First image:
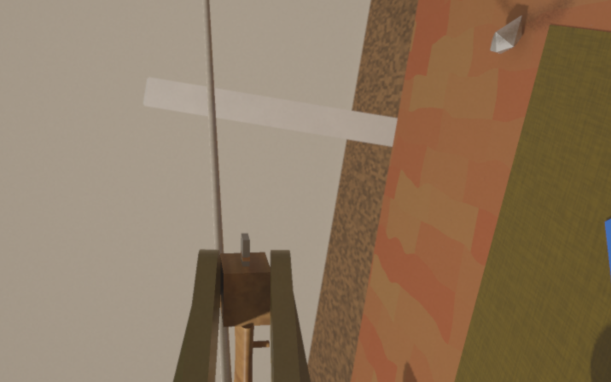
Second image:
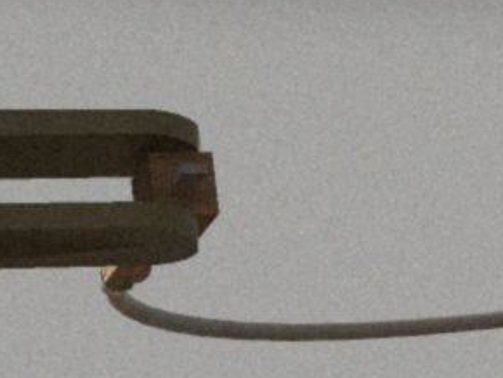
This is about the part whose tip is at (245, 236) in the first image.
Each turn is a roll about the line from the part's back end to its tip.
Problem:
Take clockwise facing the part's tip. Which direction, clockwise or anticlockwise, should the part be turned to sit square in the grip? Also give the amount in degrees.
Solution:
7° clockwise
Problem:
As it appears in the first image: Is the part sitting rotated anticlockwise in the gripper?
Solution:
Yes
